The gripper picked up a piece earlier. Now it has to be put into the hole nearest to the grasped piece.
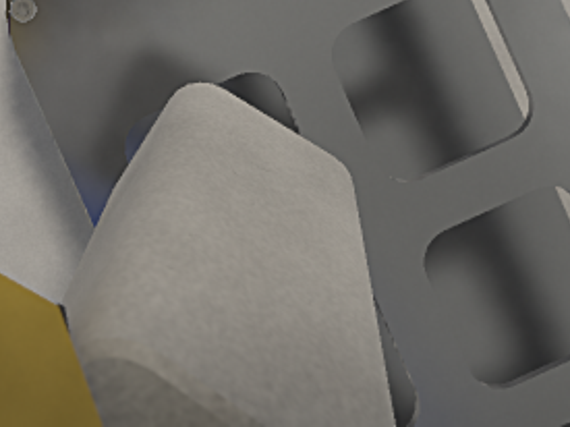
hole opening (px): x=226, y=173
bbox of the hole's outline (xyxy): [113, 60, 338, 286]
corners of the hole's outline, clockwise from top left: x=113, y=130, x=269, y=60, x=338, y=216, x=183, y=286
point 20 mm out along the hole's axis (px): x=255, y=204
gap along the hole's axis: 23.4 mm
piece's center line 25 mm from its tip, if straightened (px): x=270, y=245
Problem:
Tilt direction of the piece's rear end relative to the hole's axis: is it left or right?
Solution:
left
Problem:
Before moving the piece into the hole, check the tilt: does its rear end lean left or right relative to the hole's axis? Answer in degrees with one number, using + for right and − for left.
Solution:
-19
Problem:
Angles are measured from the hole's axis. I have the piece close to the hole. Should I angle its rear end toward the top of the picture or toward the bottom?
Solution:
Top
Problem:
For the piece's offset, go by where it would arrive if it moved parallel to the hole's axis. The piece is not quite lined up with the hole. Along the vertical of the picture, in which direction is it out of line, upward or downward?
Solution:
Upward
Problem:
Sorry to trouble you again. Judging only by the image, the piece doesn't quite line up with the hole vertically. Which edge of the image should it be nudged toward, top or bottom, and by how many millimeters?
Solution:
Bottom, 2.7 mm
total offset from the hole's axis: 7.0 mm
